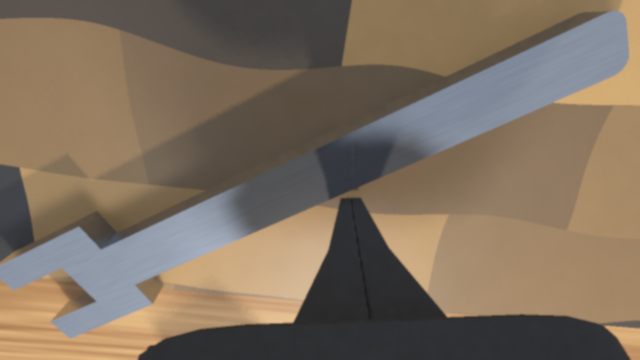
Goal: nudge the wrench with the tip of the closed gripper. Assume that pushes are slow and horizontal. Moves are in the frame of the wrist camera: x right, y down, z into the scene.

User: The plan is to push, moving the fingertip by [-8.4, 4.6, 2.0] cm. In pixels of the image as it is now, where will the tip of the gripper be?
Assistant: [128, 321]

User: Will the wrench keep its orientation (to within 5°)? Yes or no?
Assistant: Yes

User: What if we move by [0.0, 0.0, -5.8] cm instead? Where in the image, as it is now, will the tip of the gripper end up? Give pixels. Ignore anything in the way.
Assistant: [384, 234]

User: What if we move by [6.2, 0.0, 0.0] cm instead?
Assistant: [539, 205]

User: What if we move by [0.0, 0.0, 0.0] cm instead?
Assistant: [349, 205]

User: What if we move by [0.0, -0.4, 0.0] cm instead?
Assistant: [350, 192]
